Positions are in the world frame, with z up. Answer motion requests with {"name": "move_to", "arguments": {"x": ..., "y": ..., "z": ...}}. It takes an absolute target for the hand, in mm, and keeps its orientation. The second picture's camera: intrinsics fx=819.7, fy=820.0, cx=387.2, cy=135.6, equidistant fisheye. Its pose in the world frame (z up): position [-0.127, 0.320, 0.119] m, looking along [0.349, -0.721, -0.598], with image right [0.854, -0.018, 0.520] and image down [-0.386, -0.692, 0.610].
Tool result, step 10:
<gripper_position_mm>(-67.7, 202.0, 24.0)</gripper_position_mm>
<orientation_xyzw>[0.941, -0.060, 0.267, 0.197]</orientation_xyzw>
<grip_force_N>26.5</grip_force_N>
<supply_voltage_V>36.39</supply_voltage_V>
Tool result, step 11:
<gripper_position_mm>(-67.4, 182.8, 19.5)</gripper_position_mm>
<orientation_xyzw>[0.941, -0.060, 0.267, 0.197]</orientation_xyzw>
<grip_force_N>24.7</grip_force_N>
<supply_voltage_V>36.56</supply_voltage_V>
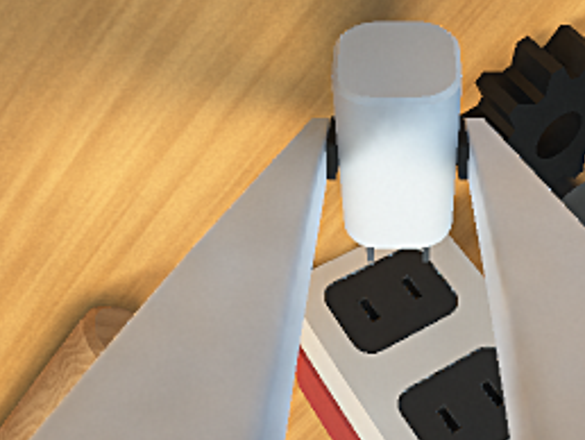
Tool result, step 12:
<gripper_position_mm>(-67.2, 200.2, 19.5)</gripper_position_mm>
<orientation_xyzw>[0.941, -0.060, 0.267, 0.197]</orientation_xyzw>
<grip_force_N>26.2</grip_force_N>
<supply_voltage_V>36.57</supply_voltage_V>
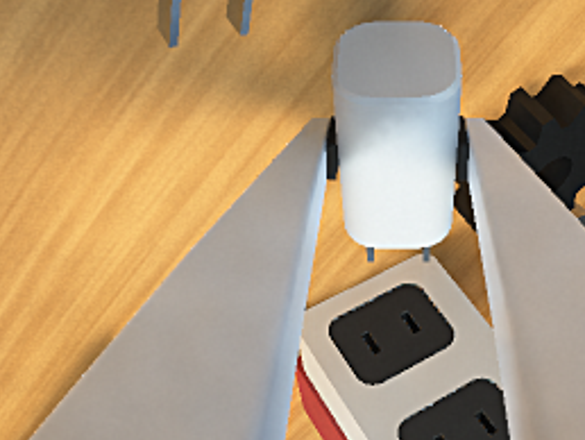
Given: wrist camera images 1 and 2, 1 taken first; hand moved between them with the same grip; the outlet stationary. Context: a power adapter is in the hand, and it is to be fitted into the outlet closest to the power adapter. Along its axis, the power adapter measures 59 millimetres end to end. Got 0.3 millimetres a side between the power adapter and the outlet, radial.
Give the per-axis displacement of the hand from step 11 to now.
(0.2, 17.4, 0.0)
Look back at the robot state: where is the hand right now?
(-67.2, 200.2, 19.5)
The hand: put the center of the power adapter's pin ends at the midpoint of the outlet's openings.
{"name": "move_to", "arguments": {"x": -67.5, "y": 157.6, "z": 15.6}}
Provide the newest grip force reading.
26.2 N
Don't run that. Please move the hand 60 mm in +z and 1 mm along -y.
{"name": "move_to", "arguments": {"x": -67.2, "y": 199.2, "z": 79.5}}
